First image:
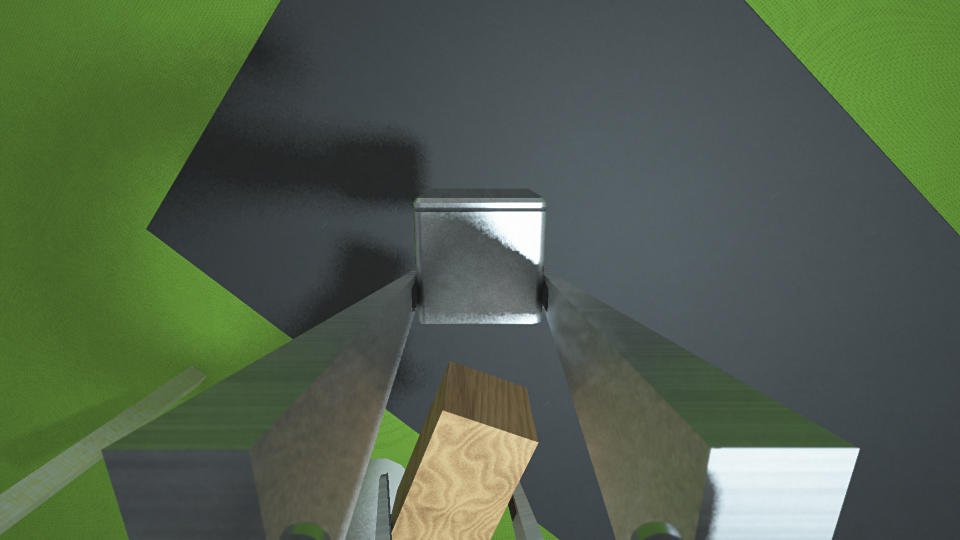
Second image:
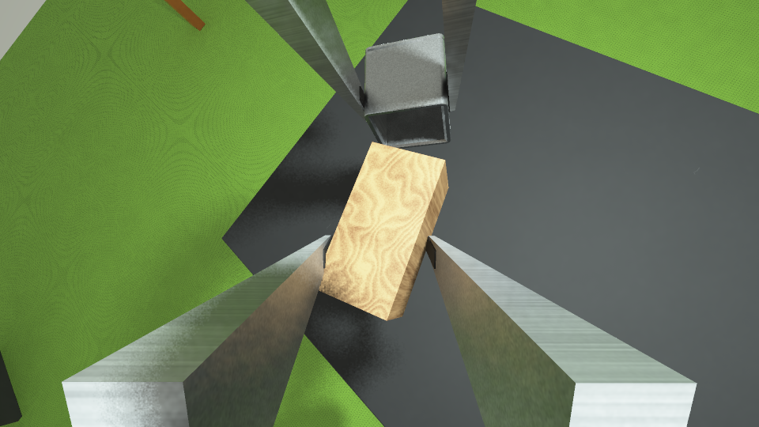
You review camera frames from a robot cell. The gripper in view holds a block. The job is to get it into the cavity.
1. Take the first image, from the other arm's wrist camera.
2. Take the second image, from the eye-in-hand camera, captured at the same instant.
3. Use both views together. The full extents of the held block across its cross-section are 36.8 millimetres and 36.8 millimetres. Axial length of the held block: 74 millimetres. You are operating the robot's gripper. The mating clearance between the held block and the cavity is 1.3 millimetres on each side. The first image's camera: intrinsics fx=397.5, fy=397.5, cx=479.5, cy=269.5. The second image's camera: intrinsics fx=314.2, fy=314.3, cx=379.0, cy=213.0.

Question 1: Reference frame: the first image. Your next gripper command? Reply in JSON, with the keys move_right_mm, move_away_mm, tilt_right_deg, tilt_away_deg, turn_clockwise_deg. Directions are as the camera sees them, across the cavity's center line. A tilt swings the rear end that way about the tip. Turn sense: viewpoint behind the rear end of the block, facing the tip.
{"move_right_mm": -4.1, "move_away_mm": 20.9, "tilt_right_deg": 21, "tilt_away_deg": 1, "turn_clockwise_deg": 0}

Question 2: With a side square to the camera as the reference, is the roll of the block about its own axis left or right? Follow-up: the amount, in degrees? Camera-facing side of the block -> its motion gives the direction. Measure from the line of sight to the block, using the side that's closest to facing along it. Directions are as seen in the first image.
Right, 15°

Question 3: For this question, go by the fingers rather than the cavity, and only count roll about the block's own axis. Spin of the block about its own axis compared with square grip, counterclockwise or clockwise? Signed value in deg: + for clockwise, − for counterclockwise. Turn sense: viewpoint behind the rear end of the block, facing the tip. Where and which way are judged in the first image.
-15
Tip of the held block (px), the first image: (489, 397)
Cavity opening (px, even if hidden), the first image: (480, 302)
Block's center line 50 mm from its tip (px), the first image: (446, 493)
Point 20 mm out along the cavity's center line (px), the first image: (480, 344)
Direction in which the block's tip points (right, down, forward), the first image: [0.36, -0.90, -0.24]
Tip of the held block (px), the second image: (413, 166)
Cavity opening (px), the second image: (410, 130)
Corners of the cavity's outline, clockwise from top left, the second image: (370, 117), (441, 107), (445, 141), (386, 147)
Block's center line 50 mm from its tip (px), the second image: (378, 256)
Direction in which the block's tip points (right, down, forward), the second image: [0.36, -0.92, 0.16]
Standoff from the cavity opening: 32.9 mm
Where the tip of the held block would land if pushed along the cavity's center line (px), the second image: (411, 110)
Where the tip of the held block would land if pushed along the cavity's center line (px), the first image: (490, 321)
